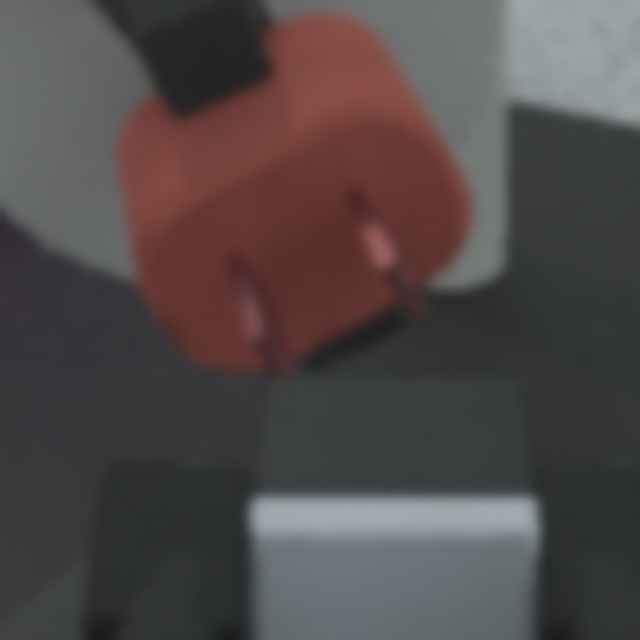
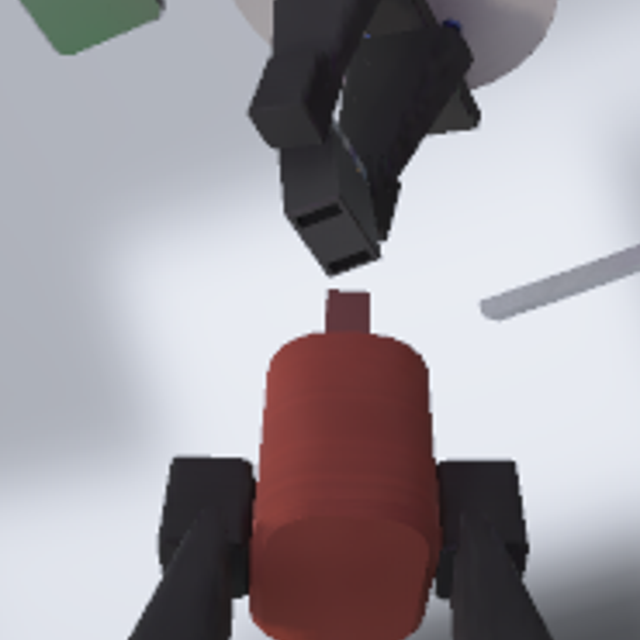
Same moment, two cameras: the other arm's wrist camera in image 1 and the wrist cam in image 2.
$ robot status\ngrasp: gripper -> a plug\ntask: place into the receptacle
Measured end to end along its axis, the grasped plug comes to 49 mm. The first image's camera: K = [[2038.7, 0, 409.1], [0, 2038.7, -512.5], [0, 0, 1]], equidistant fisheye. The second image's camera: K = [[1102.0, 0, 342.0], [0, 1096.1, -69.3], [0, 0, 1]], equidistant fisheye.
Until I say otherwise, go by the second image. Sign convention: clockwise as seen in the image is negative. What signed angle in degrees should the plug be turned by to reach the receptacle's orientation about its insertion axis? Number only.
28.3
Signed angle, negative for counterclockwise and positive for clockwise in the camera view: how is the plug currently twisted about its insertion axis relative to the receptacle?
28.3°
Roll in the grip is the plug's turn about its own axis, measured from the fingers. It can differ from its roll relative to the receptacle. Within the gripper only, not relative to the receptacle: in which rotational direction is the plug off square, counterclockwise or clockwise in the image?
Clockwise
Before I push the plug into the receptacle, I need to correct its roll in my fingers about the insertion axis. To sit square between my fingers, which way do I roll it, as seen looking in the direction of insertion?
Counterclockwise
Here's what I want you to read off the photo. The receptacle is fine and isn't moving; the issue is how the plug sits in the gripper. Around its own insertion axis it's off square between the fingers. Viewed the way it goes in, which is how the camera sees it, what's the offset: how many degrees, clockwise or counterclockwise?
3.9 degrees clockwise
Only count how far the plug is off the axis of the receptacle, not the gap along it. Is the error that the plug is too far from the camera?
No
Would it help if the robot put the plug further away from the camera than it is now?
Yes
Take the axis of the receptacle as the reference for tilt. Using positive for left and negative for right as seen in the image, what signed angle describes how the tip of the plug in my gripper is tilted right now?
-5.7°
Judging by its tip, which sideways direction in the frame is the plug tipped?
Right
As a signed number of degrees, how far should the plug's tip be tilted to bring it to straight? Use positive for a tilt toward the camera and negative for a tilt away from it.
+9.6°
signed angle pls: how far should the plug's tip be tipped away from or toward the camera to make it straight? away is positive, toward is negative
-9.6°
